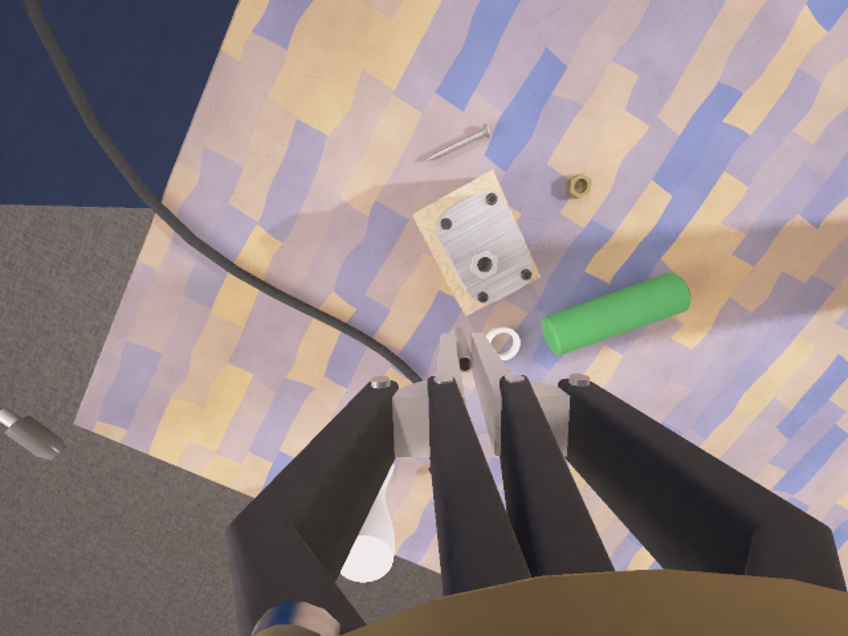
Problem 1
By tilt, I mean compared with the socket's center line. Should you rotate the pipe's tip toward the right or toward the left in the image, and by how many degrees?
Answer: Toward the left, 5.0°
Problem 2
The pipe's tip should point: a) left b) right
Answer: a
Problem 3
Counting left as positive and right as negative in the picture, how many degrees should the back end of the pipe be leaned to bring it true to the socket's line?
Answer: -5.0°
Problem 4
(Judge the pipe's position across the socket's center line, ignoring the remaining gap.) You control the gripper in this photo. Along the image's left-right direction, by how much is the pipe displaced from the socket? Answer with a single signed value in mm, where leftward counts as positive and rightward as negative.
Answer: +14.2 mm
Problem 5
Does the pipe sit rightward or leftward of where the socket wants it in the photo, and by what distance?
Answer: Leftward, 14.2 mm
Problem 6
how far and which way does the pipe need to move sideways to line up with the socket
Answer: 14.2 mm right
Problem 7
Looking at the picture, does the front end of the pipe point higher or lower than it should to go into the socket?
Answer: lower
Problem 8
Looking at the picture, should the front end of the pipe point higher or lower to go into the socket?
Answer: higher
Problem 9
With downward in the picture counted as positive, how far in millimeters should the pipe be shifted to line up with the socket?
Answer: -32.3 mm
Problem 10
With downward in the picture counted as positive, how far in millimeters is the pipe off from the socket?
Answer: +32.3 mm
